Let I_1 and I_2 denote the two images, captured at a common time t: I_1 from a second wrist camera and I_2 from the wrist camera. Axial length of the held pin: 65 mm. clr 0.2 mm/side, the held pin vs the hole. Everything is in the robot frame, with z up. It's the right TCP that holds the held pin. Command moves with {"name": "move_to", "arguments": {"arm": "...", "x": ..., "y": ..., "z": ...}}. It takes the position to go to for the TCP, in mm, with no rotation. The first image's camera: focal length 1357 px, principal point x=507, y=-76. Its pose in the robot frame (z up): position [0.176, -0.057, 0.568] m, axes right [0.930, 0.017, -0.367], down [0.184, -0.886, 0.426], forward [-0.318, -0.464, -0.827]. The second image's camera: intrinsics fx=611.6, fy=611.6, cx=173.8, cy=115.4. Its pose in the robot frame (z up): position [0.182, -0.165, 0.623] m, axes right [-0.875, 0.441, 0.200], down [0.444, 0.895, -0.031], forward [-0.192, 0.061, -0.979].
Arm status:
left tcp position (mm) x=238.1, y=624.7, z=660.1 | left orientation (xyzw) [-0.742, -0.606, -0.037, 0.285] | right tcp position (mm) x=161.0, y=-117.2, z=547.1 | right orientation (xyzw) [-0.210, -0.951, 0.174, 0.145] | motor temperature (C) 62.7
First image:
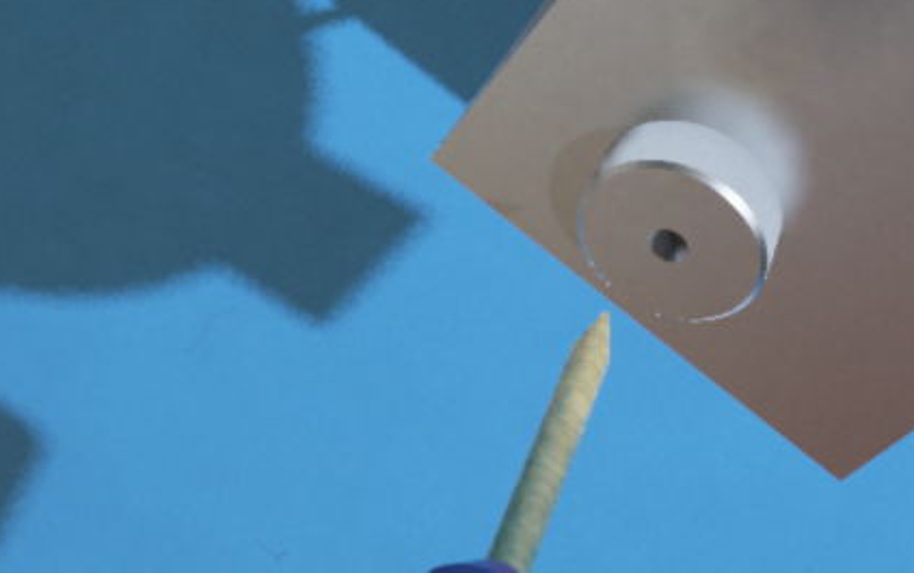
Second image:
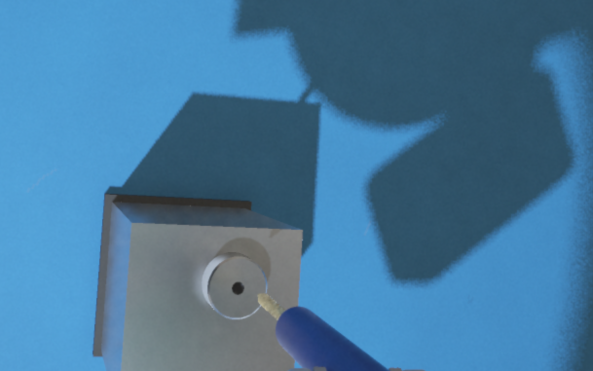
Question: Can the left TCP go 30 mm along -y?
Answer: {"name": "move_to", "arguments": {"arm": "left", "x": 238.1, "y": 594.7, "z": 660.1}}
